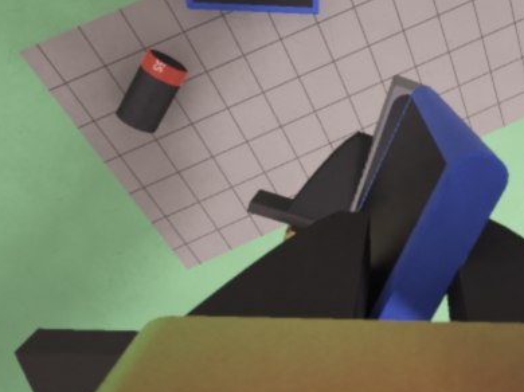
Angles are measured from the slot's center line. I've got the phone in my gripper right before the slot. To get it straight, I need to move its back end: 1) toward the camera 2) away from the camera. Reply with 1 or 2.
2

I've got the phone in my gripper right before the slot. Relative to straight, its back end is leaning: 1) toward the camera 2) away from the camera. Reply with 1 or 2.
1

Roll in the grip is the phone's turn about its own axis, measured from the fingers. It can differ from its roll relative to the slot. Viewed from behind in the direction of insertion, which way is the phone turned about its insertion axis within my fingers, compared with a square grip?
Clockwise

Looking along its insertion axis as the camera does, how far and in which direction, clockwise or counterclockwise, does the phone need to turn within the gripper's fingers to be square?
It needs to turn 24.0° counterclockwise in the fingers.

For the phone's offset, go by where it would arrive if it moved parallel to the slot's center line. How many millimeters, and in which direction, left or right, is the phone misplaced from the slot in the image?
2.9 mm, right

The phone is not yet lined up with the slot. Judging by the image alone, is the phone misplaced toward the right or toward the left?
Toward the right

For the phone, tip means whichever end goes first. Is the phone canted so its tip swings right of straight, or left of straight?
Left

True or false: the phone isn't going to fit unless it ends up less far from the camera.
False

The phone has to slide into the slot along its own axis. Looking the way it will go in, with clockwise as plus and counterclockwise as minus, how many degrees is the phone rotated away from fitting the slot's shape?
+5.2°

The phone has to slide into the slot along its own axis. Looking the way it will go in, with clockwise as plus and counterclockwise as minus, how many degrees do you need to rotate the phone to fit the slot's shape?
-5.2°

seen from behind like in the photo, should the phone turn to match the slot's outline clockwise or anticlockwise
anticlockwise
